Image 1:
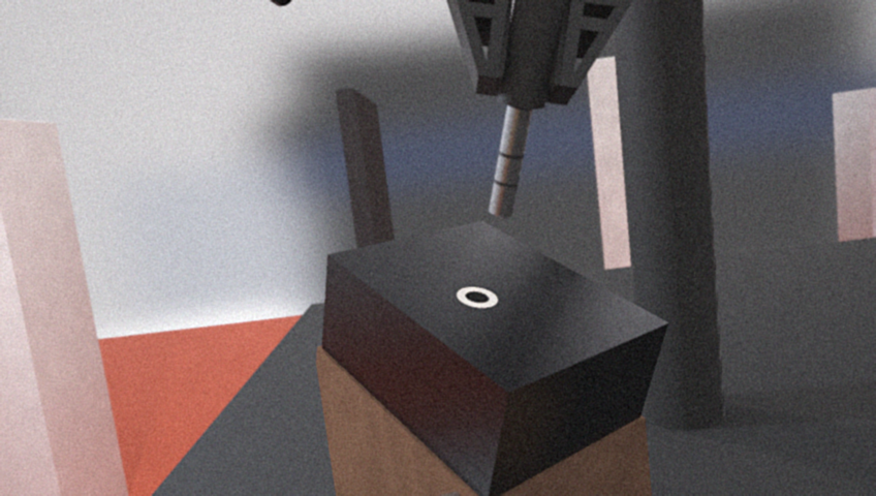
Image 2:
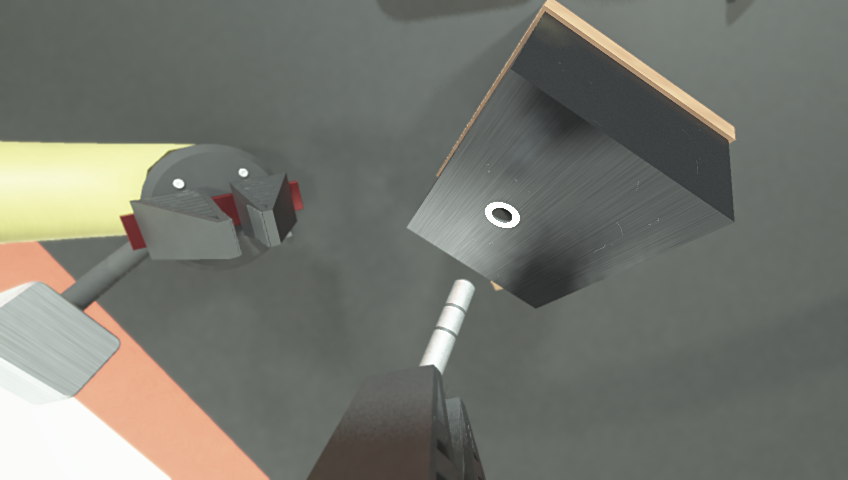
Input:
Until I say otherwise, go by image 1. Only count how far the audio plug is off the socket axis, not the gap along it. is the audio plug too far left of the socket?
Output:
no
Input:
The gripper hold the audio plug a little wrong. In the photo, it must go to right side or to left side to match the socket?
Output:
Left side
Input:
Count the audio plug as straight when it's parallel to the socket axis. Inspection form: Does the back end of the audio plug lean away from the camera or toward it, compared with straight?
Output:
The back end leans 2° away from the camera.
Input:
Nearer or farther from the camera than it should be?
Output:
nearer
